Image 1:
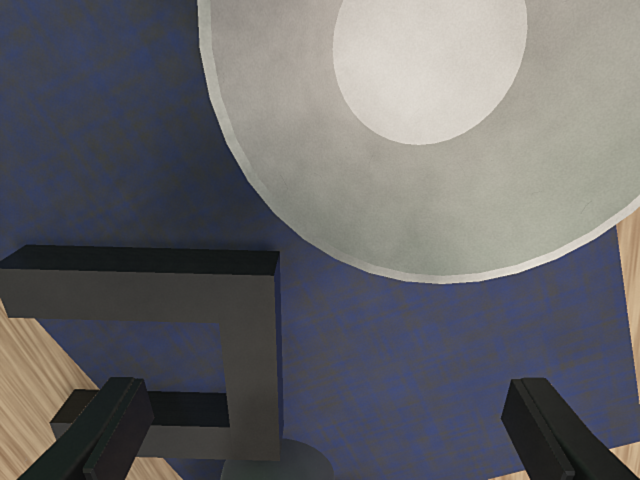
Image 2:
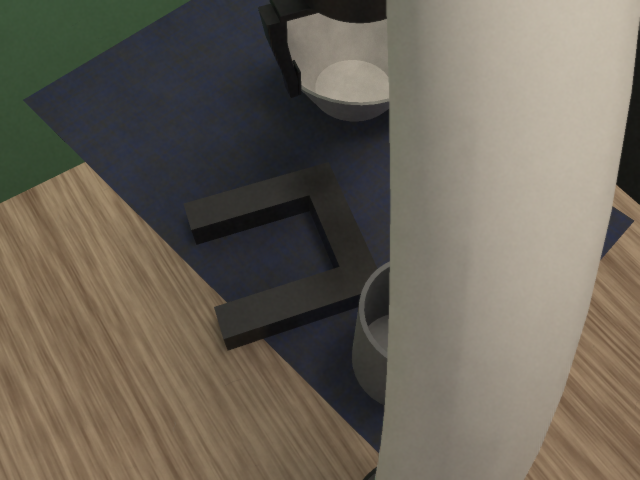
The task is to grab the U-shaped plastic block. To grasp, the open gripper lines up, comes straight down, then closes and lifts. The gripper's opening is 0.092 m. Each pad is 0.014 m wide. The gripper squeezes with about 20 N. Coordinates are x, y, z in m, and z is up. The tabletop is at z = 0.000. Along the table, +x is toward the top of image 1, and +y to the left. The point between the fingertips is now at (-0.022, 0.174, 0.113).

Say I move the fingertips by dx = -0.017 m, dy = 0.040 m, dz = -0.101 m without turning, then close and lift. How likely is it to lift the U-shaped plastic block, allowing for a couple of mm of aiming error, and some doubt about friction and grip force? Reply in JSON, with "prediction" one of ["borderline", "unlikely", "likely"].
{"prediction": "unlikely"}

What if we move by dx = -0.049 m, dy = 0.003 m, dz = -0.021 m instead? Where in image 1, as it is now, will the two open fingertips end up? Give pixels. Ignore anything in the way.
(190, 449) and (445, 450)

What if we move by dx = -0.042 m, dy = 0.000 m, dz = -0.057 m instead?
(220, 365) and (430, 365)

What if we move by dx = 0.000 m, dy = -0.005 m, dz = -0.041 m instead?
(209, 306) and (470, 306)

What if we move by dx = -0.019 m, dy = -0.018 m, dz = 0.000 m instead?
(225, 448) and (554, 449)

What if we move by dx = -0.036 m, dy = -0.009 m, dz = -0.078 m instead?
(249, 323) and (441, 323)
